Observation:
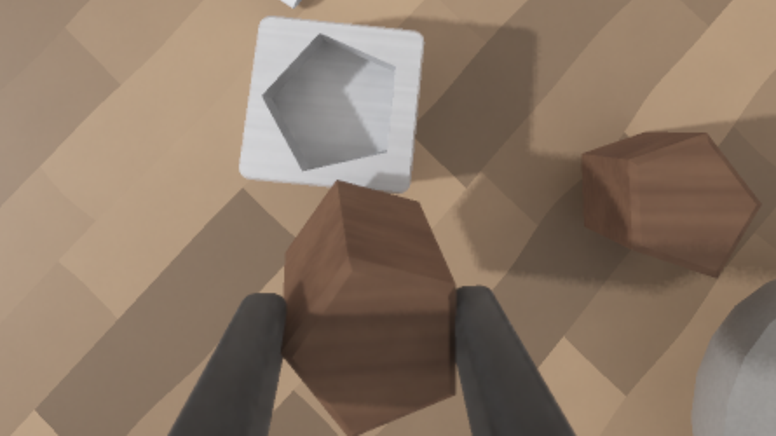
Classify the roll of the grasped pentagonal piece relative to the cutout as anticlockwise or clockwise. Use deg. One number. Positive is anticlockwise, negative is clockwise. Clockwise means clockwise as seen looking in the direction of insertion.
7
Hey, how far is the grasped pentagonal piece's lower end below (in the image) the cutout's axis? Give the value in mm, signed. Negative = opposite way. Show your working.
Leading end at (359, 245), cutout at (333, 103)
Gap along the axis ≈ 2.5 mm
Pushed straight in, it lands at (360, 242)
Its miss has a component of 139.8 px toward the bottom of the picture
Scale that way ≈ 5.85 px/mm
Offset = 139.8 / 5.85 = 23.9 mm
Final answer: 23.9
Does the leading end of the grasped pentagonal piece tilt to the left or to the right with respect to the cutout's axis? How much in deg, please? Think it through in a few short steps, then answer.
Leading end at (359, 245)
30 mm back along its center line: (376, 331)
If it were straight, that would be at (353, 277)
The difference has a component of 23.4 px to the right
At about 7.53 px/mm, that's 23.4 / 7.53 = 3.1 mm
Its rear end leans asin(3.1 / 30) = 6° that way, so its leading end points to the left
Final answer: Left, 6°
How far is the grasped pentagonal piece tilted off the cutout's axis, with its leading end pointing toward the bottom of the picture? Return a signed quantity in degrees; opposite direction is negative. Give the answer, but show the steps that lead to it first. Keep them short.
Leading end at (359, 245)
30 mm back along its center line: (376, 331)
If it were straight, that would be at (353, 277)
The difference has a component of 56.1 px toward the bottom of the picture
At about 8.01 px/mm, that's 56.1 / 8.01 = 7.0 mm
Its rear end leans asin(7.0 / 30) = 13° that way, so its leading end points toward the top of the picture
Final answer: -13
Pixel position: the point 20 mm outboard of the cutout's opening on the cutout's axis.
(325, 99)
